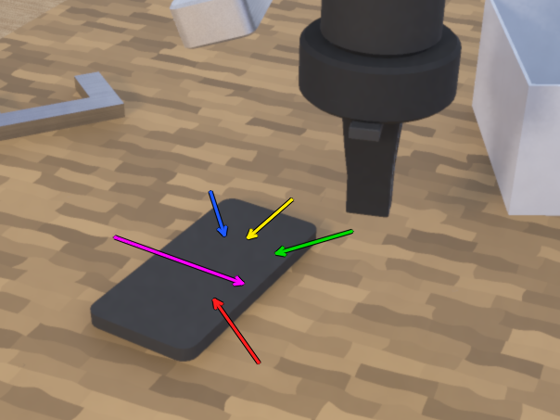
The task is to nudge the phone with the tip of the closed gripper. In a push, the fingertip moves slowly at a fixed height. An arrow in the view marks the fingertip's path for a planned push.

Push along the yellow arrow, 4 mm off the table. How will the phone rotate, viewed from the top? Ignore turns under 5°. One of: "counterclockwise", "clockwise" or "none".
none
